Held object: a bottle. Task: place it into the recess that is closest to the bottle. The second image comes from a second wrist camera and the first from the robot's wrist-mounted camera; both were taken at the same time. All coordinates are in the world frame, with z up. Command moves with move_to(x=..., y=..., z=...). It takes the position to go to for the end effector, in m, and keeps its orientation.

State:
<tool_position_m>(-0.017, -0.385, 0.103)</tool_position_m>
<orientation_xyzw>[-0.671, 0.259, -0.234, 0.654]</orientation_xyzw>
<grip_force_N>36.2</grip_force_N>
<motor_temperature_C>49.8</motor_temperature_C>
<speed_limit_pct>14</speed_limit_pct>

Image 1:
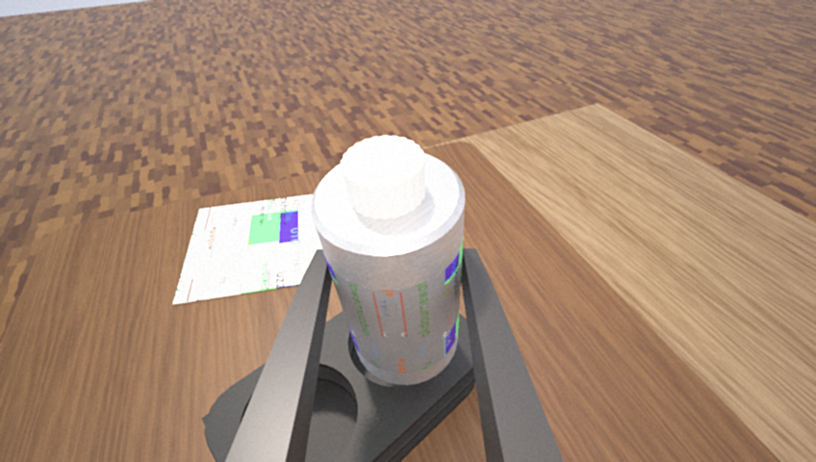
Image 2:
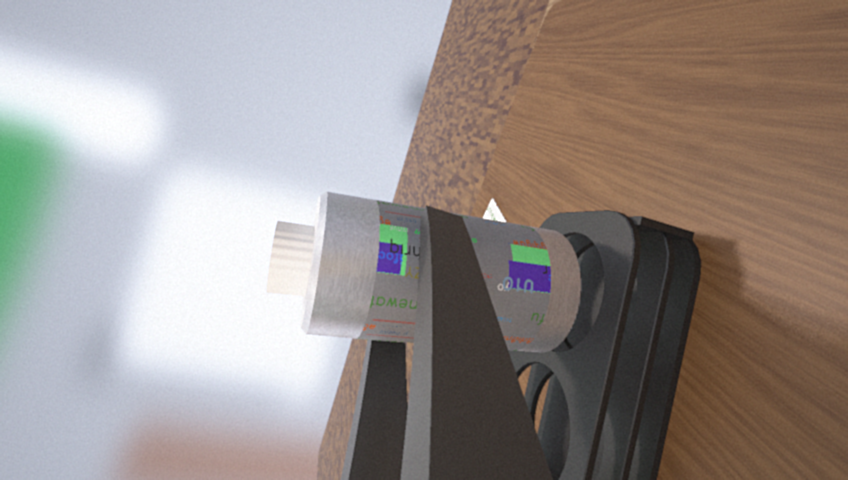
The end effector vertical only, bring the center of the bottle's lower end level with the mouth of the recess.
move_to(x=-0.017, y=-0.385, z=0.090)
